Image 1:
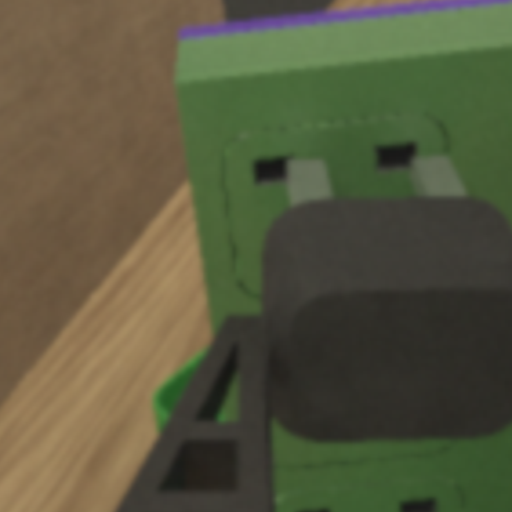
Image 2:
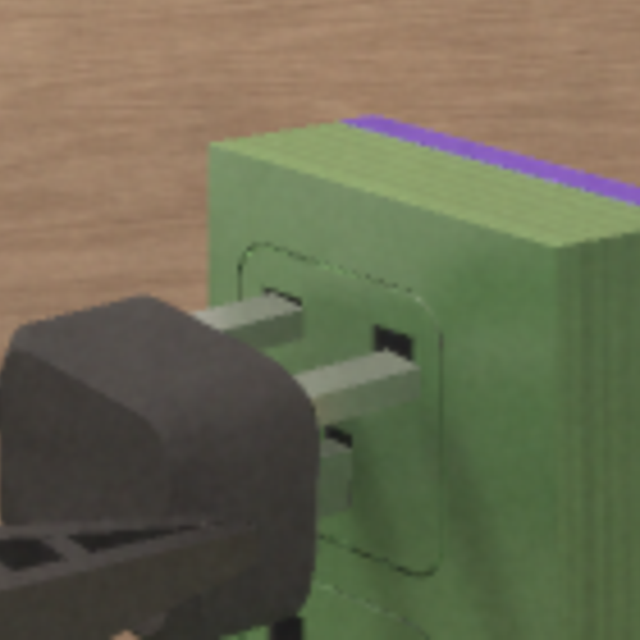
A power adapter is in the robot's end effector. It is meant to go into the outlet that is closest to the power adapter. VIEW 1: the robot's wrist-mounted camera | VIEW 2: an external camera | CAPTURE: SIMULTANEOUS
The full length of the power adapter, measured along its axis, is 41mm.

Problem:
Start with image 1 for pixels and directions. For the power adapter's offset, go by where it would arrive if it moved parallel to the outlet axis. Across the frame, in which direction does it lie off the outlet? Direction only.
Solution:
right

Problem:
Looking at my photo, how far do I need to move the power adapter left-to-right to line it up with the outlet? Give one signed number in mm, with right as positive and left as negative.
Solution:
-4.2 mm

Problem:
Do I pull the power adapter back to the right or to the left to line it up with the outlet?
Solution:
left

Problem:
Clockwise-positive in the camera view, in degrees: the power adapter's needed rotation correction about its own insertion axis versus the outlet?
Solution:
-6.4°

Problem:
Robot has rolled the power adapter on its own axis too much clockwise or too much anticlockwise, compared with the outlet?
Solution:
clockwise

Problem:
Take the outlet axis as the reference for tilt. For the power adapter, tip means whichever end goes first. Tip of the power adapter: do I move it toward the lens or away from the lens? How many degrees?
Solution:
Away from the lens, 2.7°
